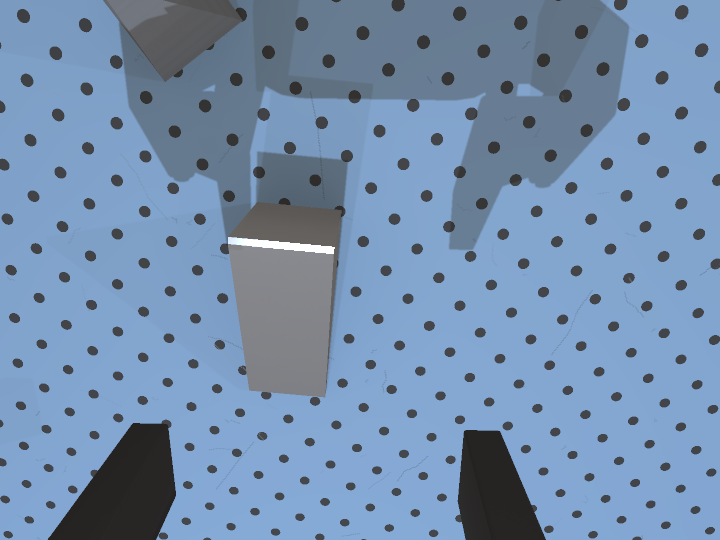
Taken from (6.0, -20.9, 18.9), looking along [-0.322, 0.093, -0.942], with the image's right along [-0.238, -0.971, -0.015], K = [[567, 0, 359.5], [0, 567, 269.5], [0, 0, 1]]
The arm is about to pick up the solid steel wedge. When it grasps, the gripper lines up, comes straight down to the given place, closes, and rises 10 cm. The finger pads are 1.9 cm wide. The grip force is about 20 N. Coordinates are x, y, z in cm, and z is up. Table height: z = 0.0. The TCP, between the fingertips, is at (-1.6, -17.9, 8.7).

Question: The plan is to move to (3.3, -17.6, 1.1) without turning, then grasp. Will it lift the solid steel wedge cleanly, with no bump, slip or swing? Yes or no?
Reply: No

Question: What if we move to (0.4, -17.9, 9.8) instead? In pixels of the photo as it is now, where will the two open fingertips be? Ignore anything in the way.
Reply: (116, 414) and (450, 421)
